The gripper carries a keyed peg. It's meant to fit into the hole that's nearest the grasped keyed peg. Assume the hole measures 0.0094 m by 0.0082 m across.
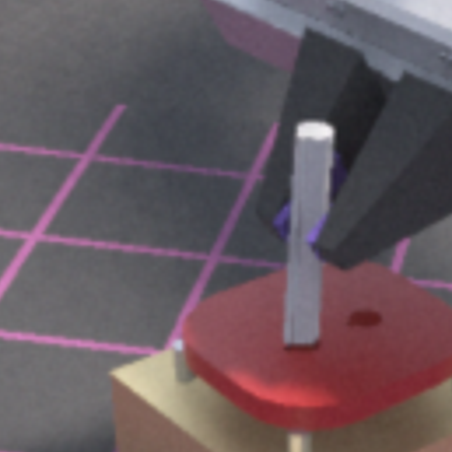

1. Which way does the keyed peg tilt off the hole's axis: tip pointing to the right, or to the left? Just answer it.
Left

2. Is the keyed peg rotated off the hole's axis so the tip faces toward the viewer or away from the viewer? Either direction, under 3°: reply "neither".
neither

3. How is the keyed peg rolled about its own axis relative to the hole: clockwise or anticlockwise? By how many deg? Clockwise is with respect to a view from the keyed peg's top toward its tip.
Hard to tell from this view: somewhere between 19.0° clockwise and 21.0° anticlockwise. I'd look again from closer, or from another side.

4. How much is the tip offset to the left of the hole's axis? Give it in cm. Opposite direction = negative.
0.1
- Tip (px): (301, 335)
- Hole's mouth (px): (303, 343)
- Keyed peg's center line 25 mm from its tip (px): (307, 242)
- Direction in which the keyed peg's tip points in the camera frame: [-0.15, 0.81, 0.57]
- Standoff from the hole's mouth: 0.2 cm
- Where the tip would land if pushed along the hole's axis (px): (301, 342)
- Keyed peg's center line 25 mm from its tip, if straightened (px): (301, 243)
